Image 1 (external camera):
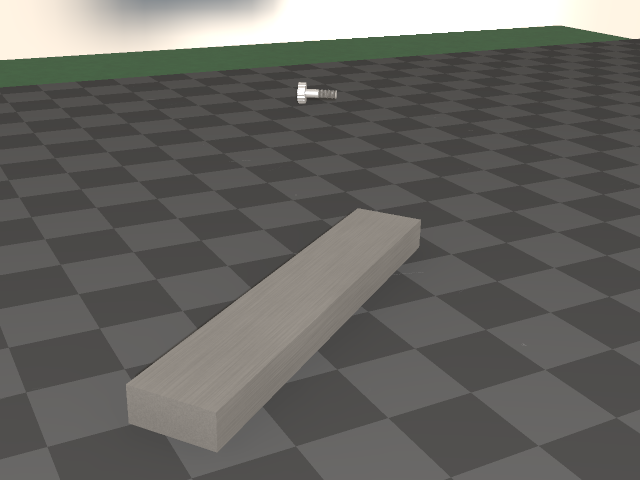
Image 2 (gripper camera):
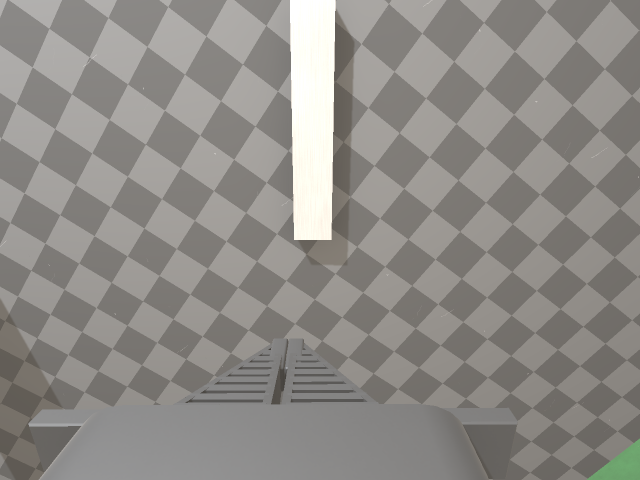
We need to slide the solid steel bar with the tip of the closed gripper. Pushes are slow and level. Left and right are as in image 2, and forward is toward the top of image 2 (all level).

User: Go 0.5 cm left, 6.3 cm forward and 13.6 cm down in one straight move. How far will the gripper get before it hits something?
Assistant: About 13.8 cm
